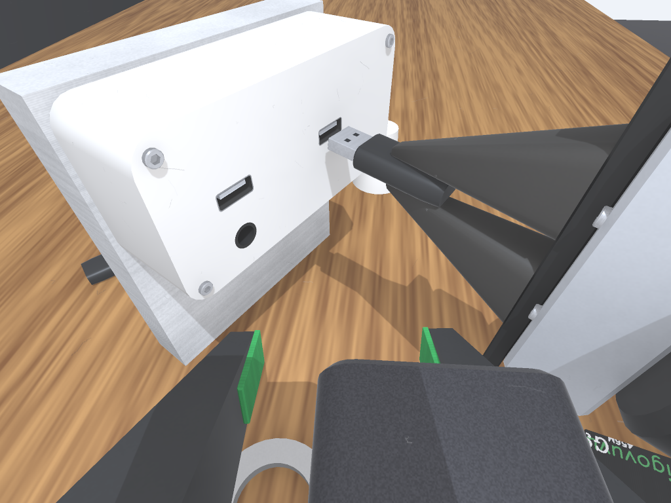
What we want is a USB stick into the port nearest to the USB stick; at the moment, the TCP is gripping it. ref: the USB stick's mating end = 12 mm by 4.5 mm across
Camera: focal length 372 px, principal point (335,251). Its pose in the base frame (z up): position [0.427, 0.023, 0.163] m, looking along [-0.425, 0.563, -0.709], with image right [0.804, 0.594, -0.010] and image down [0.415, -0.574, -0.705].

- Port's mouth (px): (330,131)

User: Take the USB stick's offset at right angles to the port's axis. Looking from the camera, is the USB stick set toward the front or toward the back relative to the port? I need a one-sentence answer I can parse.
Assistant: It is set toward the back.

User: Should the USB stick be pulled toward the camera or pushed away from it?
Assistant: pulled

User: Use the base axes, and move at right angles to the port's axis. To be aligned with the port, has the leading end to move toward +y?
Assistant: No

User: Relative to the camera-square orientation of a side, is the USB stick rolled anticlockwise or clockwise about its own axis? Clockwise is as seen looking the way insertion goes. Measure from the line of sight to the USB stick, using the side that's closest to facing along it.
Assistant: Anticlockwise
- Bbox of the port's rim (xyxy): [318, 117, 341, 145]
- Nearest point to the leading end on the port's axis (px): (336,133)
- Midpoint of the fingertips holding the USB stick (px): (392,165)

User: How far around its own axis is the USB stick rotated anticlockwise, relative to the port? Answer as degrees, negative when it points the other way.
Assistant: -2

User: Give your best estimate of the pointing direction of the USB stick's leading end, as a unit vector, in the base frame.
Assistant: [-1.00, 0.00, 0.09]

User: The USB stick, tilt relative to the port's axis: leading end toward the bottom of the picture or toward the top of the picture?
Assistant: Up
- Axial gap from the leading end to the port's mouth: 2.7 mm
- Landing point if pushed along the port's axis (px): (331,135)

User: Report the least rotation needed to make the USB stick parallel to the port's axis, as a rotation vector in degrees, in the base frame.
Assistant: [0, -5, 0]

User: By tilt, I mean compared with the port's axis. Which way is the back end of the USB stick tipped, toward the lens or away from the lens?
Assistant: Away from the lens

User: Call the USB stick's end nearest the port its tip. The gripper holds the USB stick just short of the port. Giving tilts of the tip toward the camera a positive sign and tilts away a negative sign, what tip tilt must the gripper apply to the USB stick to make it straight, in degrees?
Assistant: -3°
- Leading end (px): (337,137)
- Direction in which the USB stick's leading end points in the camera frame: [-0.80, -0.48, 0.36]

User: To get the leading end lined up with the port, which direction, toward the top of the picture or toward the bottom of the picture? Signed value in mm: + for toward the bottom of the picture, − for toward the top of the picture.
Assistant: -1.1
